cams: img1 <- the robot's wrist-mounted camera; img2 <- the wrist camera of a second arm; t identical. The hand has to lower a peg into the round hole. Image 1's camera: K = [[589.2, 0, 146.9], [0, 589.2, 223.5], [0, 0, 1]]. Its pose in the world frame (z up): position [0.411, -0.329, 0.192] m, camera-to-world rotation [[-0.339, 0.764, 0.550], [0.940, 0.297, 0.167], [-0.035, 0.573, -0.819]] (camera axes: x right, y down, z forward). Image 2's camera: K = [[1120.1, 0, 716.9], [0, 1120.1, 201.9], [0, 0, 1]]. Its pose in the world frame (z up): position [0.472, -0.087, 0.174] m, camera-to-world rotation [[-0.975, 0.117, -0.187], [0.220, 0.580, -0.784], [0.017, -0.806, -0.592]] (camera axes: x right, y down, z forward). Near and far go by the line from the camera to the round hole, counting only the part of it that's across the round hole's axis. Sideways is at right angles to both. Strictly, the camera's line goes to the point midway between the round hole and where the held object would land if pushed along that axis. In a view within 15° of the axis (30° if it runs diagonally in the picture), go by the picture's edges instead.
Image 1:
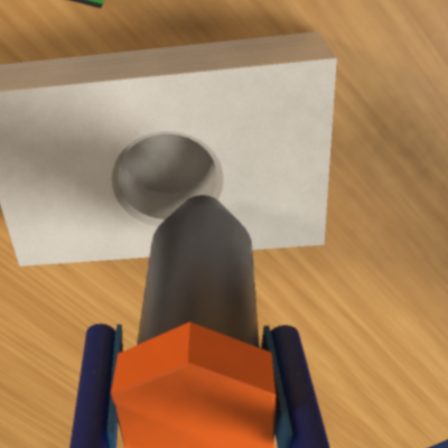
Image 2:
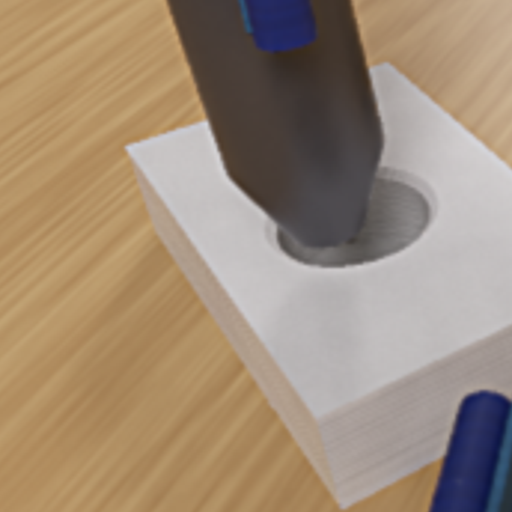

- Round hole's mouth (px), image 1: (167, 181)
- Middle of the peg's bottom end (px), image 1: (202, 213)
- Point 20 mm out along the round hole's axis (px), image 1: (166, 216)
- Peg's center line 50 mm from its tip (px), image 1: (198, 327)
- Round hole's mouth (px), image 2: (352, 214)
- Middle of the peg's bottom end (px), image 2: (328, 226)
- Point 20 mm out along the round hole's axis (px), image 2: (336, 137)
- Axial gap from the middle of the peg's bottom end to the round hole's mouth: 7 mm
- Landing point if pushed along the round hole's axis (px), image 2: (334, 253)
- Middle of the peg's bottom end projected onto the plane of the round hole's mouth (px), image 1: (201, 201)

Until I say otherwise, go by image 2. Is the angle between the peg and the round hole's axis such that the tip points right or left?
Right

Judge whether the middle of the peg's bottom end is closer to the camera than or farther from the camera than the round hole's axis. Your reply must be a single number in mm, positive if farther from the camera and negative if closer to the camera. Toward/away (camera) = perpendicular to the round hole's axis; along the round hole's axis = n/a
-13

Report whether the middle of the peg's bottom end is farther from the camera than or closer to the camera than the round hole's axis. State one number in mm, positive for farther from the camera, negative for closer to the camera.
-13

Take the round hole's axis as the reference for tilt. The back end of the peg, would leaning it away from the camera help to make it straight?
No
